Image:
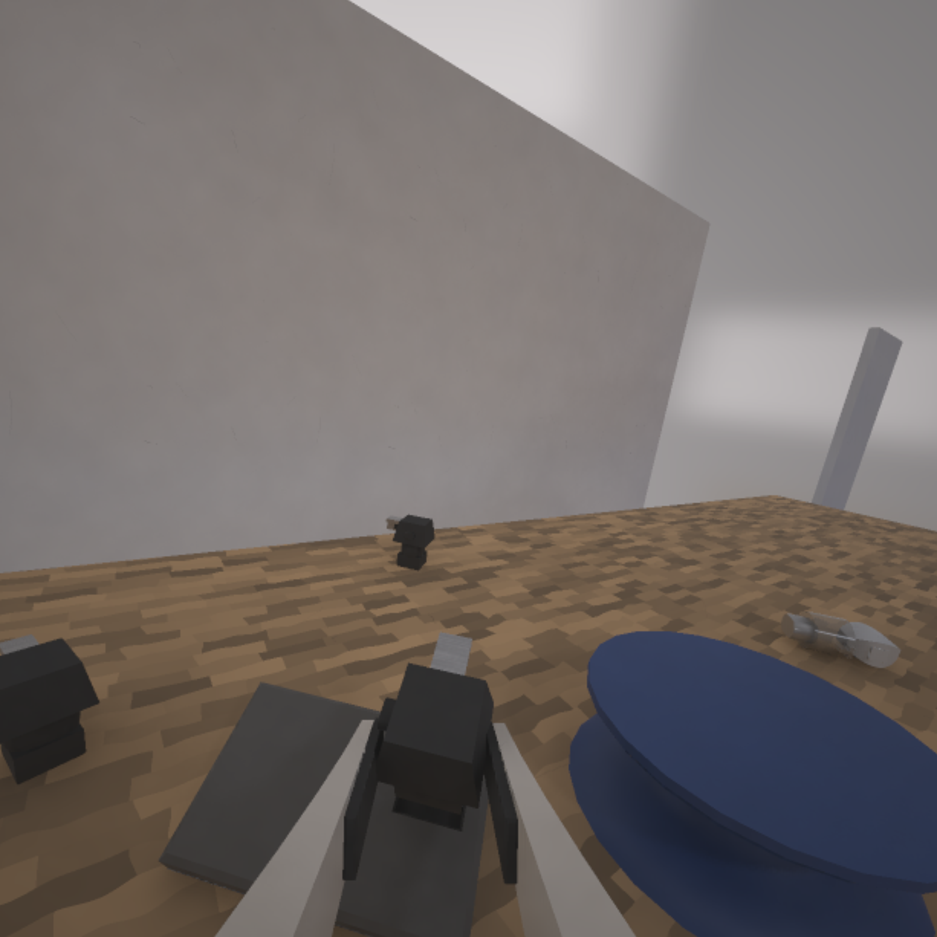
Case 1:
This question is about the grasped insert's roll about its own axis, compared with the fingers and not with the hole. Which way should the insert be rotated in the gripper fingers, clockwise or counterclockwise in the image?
Counterclockwise
